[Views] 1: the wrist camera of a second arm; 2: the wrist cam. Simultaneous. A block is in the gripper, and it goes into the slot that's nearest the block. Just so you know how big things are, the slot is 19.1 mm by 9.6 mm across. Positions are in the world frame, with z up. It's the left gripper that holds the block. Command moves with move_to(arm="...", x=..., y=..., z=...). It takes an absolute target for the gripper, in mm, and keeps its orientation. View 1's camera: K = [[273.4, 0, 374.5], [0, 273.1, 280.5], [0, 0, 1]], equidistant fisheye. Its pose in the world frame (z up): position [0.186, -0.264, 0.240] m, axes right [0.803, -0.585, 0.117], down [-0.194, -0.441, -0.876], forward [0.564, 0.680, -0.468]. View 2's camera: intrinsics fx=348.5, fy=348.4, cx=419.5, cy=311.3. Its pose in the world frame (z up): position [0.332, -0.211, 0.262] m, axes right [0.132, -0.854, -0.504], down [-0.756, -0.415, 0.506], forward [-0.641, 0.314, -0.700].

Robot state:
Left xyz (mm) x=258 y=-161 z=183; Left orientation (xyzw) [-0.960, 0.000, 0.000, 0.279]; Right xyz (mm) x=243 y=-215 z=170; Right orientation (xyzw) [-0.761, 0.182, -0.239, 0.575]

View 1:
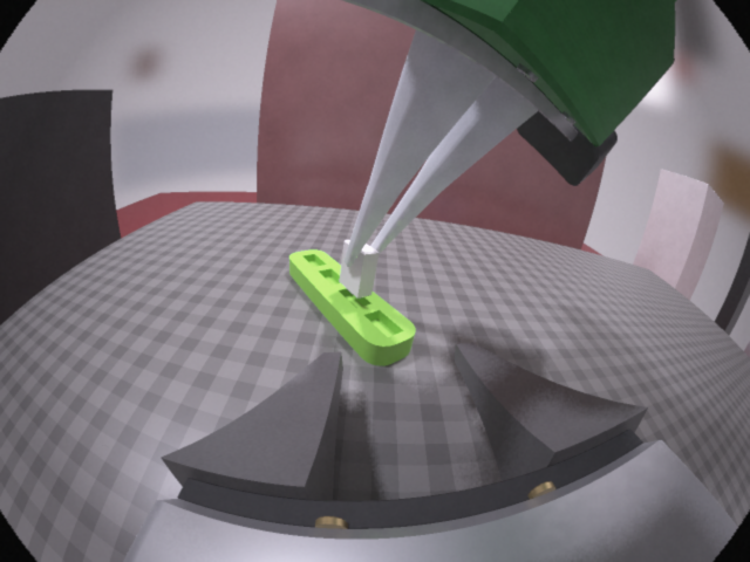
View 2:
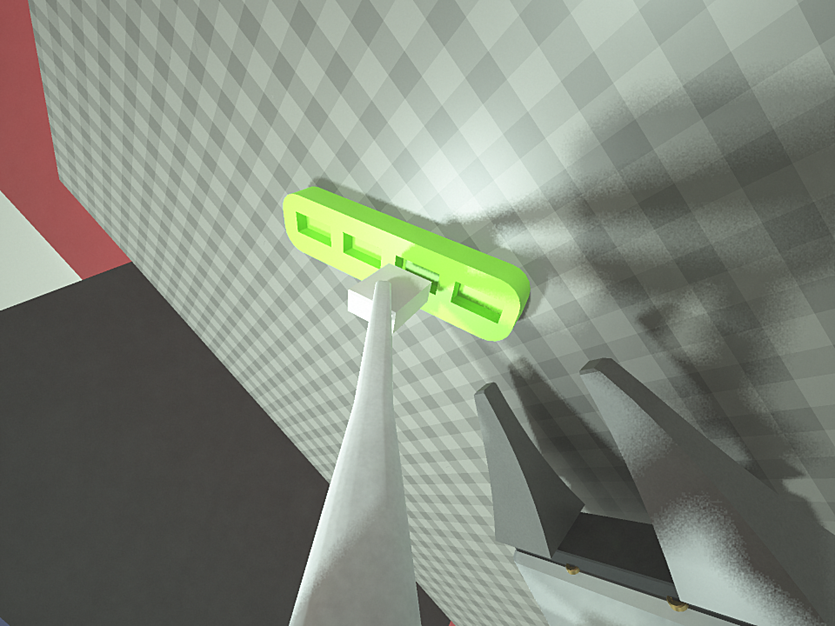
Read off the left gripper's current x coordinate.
258 mm
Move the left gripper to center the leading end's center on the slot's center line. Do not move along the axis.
move_to(arm="left", x=258, y=-161, z=183)
